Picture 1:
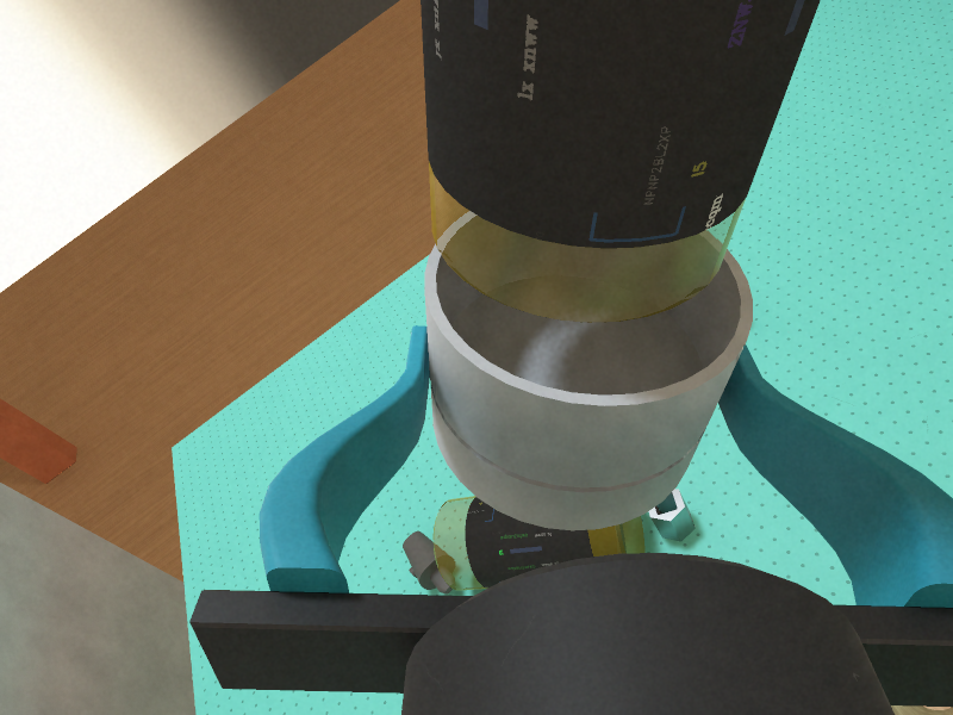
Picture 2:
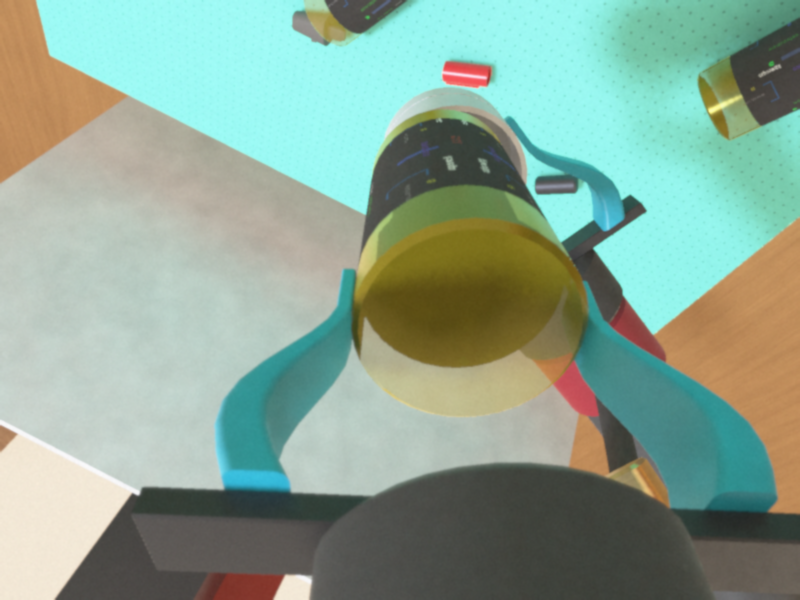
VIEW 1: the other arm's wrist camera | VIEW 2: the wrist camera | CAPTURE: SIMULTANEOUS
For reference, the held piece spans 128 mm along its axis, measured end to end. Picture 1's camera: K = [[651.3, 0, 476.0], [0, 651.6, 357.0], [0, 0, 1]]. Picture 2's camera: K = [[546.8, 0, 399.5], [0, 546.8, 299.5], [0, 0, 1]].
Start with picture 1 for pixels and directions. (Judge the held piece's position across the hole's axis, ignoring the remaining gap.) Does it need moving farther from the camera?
No.
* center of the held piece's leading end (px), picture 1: (575, 227)
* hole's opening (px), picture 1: (586, 277)
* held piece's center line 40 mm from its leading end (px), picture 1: (604, 37)
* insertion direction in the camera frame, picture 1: [-0.01, 0.67, 0.74]
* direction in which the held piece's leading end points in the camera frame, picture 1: [-0.01, 0.67, 0.74]
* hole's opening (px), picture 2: (453, 182)
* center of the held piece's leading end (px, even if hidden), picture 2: (439, 178)
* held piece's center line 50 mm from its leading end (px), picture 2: (447, 219)
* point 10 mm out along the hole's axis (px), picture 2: (455, 189)
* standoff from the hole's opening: 7 mm
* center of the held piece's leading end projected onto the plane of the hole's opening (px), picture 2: (438, 173)
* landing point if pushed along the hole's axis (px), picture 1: (571, 254)
